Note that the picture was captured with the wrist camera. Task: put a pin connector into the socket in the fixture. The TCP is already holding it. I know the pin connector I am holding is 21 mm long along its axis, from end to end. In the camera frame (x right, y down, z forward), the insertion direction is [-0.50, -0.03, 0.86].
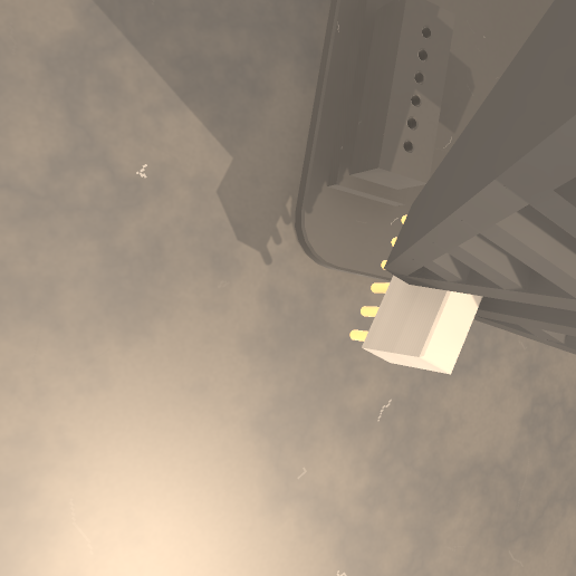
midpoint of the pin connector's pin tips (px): (380, 276)
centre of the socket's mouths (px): (418, 88)
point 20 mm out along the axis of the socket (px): (512, 51)
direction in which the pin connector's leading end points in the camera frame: [-0.46, -0.02, 0.89]
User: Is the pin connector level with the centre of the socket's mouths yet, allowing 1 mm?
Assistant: no
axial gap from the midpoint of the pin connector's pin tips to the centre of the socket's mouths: 5.8 mm
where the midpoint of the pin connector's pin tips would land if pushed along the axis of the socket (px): (358, 276)
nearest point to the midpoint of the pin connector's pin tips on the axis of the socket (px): (442, 79)
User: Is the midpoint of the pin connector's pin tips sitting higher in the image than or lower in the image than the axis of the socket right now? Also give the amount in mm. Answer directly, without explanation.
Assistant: 24.6 mm lower
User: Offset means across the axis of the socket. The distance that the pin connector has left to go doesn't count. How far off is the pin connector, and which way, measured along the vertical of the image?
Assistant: 24.6 mm toward the bottom
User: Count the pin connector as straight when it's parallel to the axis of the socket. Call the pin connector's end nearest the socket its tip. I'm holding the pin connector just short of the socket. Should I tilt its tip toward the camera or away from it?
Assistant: Toward the camera.
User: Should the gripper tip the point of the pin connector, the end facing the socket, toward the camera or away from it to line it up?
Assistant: Toward the camera
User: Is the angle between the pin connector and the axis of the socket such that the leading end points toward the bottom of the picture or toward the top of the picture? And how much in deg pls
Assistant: 1.9° down
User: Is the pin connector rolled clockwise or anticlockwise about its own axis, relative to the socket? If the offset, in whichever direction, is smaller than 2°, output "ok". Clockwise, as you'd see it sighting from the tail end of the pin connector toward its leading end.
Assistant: clockwise
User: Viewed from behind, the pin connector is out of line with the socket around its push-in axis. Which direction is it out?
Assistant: Clockwise
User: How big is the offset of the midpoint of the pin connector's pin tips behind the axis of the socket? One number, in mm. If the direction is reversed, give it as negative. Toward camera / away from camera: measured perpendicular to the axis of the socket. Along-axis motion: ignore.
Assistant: -16.6
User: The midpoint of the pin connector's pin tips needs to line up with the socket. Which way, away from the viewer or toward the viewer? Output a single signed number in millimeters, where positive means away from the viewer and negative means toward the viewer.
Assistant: 16.6
